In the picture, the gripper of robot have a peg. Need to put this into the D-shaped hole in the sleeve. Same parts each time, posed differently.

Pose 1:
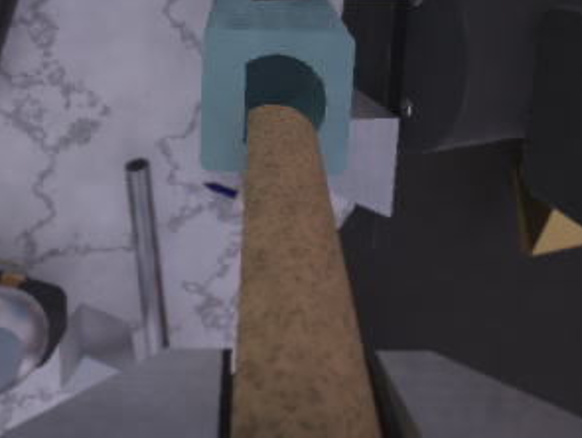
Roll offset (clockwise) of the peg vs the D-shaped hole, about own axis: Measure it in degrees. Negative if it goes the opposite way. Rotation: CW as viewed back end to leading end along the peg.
-1

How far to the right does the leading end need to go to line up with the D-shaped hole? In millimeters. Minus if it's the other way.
1.7

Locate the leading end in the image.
[273, 147]

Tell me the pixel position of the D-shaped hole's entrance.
[276, 103]

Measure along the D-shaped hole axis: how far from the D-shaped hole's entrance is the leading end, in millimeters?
3.9 mm

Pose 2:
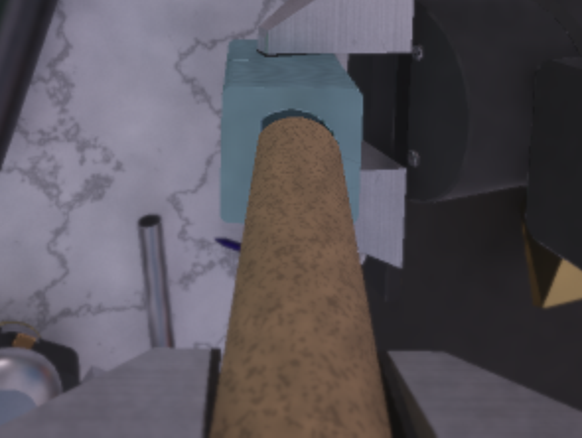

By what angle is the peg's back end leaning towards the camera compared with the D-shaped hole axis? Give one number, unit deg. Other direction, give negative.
-1

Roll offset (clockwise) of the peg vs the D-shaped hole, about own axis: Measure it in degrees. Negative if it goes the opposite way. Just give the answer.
-23

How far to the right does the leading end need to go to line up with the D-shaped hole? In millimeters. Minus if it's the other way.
-1.0

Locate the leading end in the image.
[296, 160]

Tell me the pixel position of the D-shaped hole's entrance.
[290, 156]

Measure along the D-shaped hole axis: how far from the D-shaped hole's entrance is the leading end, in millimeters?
10.7 mm

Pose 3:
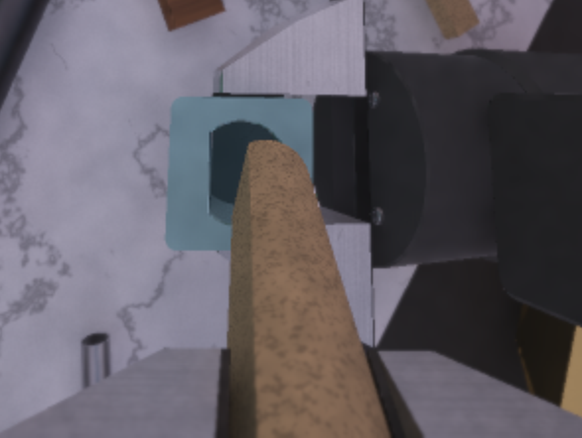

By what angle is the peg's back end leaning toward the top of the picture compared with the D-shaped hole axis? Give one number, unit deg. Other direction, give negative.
-14

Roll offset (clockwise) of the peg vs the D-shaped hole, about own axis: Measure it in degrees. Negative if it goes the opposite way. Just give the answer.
12

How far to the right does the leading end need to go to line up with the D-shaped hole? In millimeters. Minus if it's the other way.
-5.3

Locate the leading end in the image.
[265, 184]

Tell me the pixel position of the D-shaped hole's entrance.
[240, 172]

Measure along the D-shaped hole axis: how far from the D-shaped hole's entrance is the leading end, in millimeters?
Hard to tell from nearly end-on: roughly 0 to 11 mm. A side view would settle it.

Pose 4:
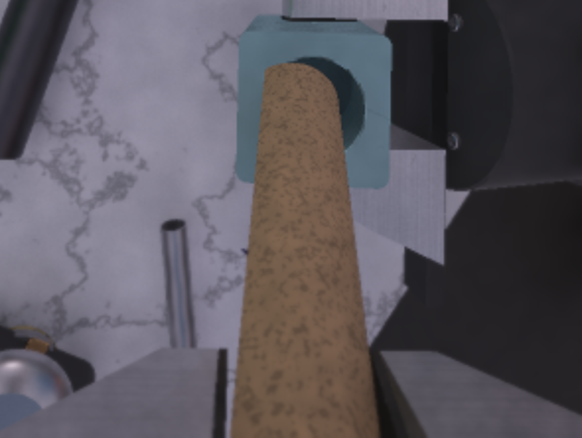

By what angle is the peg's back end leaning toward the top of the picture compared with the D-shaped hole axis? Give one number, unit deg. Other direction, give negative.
-21

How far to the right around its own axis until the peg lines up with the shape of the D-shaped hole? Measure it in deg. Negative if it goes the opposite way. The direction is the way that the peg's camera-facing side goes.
0

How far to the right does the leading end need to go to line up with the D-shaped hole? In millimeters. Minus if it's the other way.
4.8

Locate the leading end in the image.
[291, 103]

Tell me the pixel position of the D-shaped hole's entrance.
[313, 109]

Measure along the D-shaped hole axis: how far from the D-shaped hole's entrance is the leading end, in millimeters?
Hard to tell from nearly end-on: roughly 0 to 9 mm. A side view would settle it.

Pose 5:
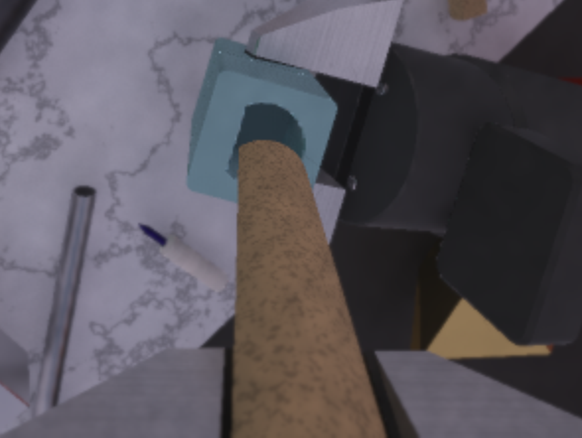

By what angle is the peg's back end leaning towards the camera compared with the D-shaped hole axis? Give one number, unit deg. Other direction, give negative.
2

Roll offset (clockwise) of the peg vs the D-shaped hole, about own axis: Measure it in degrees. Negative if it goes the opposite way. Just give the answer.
-16

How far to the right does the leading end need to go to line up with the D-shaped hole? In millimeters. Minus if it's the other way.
2.1

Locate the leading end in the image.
[263, 184]

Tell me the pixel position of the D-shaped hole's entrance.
[262, 145]

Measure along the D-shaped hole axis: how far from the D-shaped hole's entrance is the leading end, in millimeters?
26.7 mm

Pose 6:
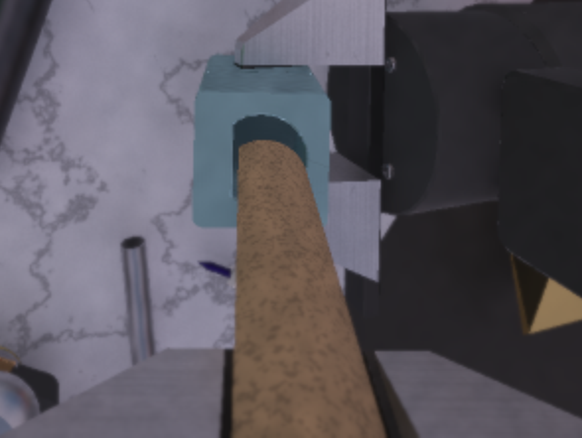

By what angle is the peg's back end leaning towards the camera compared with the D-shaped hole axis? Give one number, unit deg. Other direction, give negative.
0

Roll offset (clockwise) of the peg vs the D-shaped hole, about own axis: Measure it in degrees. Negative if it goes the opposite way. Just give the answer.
0

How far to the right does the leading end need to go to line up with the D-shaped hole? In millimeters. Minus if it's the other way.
0.0

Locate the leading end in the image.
[263, 184]

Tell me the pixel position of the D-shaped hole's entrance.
[261, 160]

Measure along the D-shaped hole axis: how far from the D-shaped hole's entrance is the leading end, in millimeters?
14.8 mm

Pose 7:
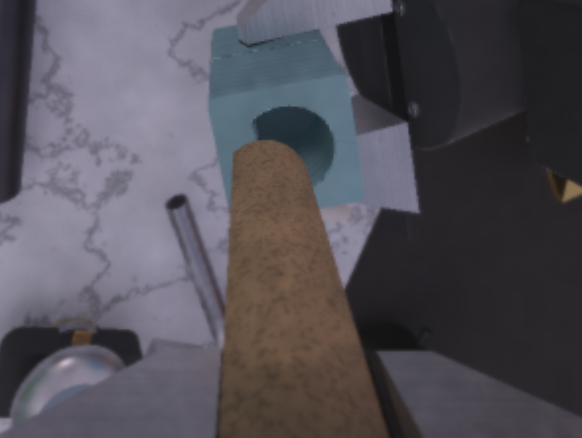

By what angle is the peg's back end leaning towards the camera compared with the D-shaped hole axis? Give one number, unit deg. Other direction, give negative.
10

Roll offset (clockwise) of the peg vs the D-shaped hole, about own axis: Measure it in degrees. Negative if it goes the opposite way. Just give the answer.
0

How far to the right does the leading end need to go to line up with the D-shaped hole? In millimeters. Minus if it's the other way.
6.6

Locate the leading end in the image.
[264, 184]

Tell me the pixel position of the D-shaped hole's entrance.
[288, 150]

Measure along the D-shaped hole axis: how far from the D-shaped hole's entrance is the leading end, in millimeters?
11.1 mm

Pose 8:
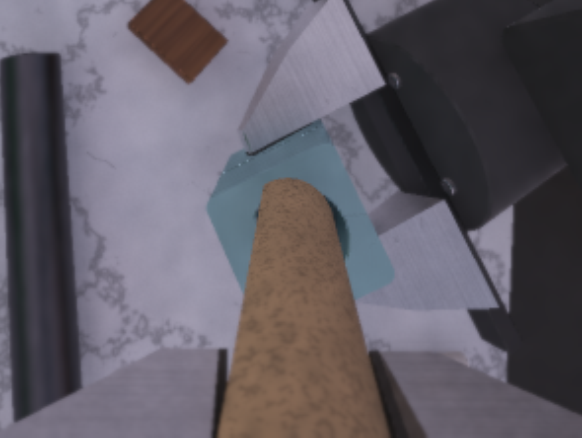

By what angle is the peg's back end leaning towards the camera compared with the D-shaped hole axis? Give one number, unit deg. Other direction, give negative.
0

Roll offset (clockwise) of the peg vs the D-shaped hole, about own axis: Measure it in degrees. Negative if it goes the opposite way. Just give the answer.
27

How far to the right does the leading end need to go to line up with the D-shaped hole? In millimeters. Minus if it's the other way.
2.2

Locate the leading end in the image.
[288, 224]

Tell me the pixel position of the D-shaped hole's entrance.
[298, 240]

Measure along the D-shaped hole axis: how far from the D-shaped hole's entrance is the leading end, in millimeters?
6.8 mm
